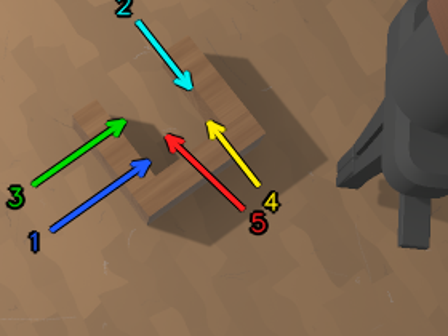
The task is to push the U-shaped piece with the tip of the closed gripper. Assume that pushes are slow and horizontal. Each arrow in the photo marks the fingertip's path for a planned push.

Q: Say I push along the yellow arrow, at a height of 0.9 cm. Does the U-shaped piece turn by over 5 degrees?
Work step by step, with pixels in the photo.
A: The push goes from [257, 184] to [209, 123].
In the photo, it goes mostly up.
The center of mass is at [174, 139].
The push's line passes right of the center of mass.
Pushing up, right of the center of mass, turns it counterclockwise.
Answer: Yes.
